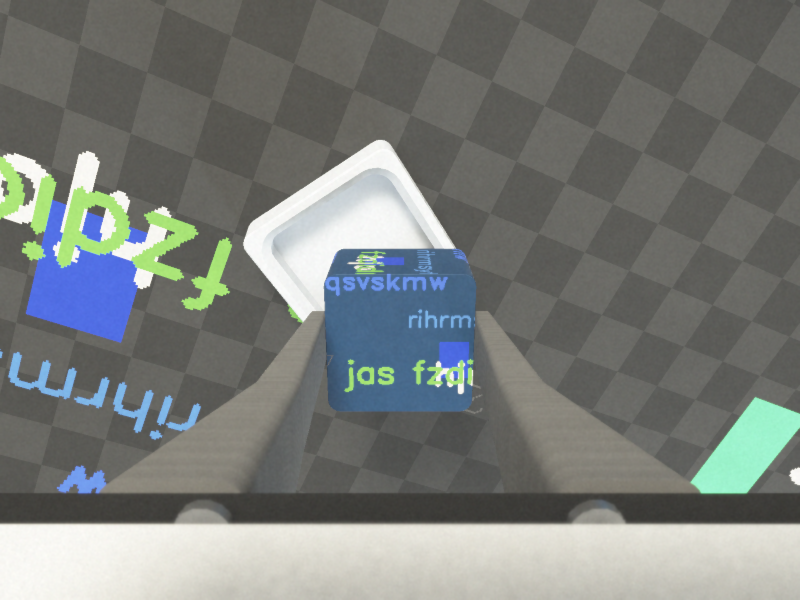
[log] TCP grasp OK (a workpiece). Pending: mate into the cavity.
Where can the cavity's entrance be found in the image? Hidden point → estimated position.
(361, 263)
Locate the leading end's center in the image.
(399, 310)
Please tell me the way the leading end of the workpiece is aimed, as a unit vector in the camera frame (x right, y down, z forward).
[0.00, -0.32, 0.95]
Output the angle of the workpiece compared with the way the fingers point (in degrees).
0
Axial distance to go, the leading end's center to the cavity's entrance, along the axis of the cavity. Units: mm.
13.5 mm
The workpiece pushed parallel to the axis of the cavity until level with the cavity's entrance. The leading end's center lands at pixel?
(394, 286)
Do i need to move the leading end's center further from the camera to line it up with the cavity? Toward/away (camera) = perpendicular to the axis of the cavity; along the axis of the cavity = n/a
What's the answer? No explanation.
no
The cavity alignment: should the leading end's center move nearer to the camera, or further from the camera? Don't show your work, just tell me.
nearer
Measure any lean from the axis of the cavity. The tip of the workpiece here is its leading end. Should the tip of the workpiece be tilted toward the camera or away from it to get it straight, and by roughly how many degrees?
Toward the camera, 8°
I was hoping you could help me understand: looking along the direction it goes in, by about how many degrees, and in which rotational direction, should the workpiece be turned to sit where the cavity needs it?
32° counterclockwise
